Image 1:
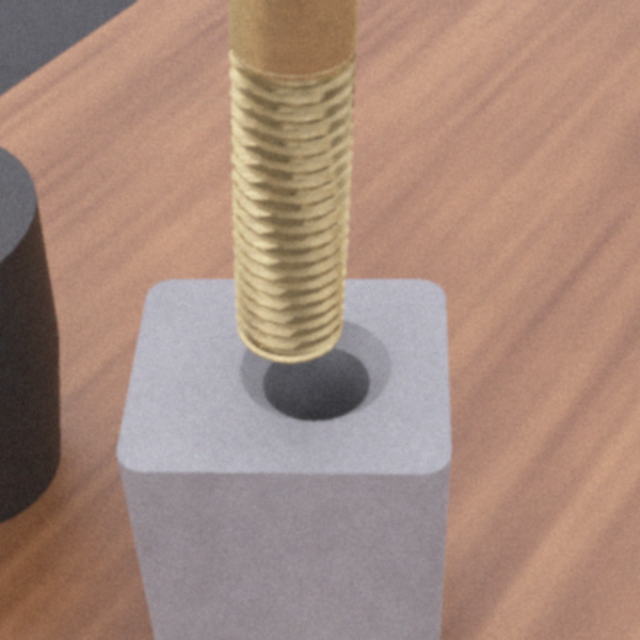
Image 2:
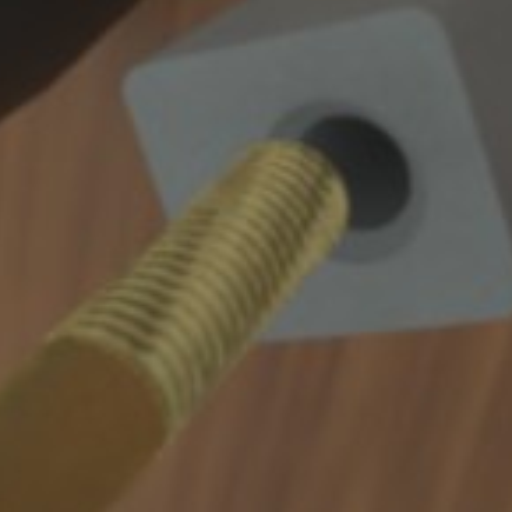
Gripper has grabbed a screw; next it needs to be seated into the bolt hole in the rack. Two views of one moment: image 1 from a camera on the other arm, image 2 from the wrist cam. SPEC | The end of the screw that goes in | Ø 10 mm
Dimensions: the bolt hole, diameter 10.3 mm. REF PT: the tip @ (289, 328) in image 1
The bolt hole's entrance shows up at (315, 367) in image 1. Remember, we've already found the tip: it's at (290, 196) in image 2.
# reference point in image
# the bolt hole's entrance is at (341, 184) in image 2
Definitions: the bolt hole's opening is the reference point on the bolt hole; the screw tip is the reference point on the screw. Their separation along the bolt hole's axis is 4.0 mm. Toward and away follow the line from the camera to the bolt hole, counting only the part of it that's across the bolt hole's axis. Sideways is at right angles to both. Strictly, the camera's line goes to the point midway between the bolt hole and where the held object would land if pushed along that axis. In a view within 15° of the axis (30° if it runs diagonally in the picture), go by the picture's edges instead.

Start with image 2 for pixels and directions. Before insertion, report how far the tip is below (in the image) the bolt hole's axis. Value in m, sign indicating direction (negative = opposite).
-0.002
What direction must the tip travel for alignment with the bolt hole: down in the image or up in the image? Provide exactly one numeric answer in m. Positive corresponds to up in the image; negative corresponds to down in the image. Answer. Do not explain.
-0.002
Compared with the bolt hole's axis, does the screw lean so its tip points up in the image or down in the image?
Up
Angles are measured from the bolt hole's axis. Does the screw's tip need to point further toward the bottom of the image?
Yes
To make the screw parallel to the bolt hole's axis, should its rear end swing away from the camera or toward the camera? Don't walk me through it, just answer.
Away
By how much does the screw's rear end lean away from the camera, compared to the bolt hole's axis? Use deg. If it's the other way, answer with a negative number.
-2
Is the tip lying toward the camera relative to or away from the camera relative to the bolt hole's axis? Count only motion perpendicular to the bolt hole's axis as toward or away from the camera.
Away
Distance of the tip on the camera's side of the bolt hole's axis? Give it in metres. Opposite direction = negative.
-0.001
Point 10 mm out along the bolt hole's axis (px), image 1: (312, 285)
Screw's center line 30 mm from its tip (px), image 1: (293, 42)
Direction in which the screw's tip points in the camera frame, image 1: [-0.03, 0.66, 0.75]
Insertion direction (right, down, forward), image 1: [0.03, 0.68, 0.73]
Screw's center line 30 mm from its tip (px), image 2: (94, 405)
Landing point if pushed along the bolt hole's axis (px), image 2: (312, 176)
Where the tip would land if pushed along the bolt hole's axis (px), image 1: (291, 359)
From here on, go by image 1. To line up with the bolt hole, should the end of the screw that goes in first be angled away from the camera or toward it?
toward
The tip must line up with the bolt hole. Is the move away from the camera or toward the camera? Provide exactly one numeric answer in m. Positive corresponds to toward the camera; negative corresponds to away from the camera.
0.001
